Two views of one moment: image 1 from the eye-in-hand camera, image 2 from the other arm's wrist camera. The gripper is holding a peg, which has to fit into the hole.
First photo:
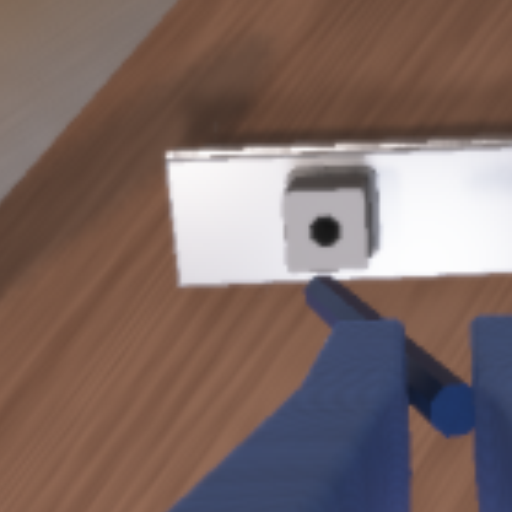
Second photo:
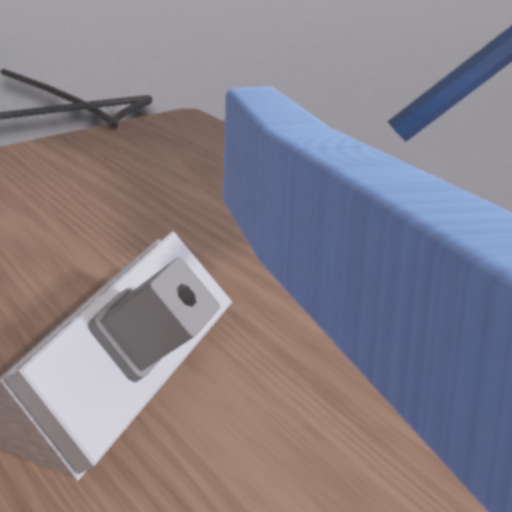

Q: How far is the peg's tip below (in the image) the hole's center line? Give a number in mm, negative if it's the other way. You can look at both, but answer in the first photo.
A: -2.9

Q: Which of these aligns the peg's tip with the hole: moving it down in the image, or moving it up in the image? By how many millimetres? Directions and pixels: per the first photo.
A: Down, 2.9 mm

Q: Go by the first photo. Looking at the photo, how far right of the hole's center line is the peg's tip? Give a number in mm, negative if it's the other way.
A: +6.2

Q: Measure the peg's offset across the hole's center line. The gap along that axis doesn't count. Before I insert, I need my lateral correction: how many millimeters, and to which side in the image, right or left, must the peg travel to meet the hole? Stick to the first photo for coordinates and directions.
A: 6.2 mm, left

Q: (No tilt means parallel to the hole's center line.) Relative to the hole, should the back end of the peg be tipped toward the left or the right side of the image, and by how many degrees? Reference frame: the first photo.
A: Toward the left side, 18 degrees

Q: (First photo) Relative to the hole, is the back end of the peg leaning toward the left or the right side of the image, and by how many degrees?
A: Toward the right side, 18 degrees
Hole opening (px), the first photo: (325, 231)
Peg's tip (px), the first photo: (323, 293)
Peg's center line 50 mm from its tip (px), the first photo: (399, 360)
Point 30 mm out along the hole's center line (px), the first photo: (315, 254)
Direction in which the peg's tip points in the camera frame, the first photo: [-0.33, -0.26, 0.91]
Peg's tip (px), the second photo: (396, 131)
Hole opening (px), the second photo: (187, 294)
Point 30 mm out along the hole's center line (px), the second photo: (253, 248)
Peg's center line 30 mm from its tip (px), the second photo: (497, 54)
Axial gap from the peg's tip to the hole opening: 83.2 mm
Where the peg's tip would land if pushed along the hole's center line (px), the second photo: (190, 279)
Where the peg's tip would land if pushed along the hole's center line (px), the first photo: (349, 219)

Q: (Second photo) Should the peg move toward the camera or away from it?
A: toward

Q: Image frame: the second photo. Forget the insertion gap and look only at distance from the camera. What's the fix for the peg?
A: Move it toward the camera.
